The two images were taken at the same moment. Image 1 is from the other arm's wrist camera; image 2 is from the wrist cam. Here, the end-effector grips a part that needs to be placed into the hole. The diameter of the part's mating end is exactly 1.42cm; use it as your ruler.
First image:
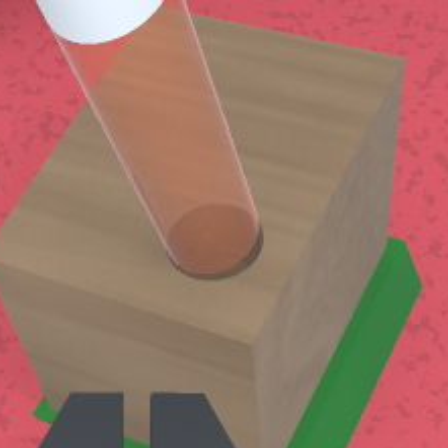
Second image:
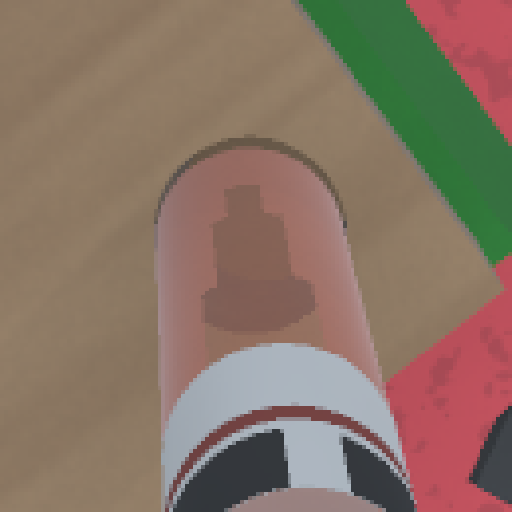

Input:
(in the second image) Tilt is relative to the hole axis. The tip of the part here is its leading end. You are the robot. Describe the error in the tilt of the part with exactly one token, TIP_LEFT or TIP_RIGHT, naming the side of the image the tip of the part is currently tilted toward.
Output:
TIP_LEFT
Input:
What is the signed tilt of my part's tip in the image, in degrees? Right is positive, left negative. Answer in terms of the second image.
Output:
-4°
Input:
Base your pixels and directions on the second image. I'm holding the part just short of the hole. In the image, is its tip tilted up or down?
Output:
Up
